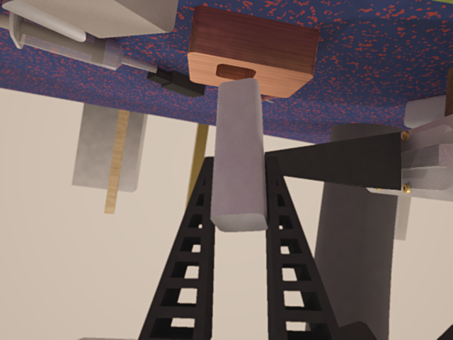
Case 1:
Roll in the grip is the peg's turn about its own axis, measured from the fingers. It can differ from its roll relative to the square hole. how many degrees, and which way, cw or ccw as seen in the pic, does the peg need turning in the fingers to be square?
11° cw
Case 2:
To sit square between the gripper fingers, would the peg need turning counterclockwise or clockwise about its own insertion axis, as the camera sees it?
Clockwise
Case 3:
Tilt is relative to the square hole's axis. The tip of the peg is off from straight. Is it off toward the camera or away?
away
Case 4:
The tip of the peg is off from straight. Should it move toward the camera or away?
toward
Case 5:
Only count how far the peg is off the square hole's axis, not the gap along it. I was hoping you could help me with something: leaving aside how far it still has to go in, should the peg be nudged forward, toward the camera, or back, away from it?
back
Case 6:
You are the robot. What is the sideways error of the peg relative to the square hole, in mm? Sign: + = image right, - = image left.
+4.2 mm
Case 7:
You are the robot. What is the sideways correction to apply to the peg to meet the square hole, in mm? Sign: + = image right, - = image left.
-4.2 mm
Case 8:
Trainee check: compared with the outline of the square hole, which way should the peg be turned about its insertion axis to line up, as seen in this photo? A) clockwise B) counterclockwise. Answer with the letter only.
A
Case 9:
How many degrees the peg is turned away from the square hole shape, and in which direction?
22° counterclockwise
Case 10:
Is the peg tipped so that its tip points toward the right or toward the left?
Its tip points toward the left.
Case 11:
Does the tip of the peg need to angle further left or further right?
Further right
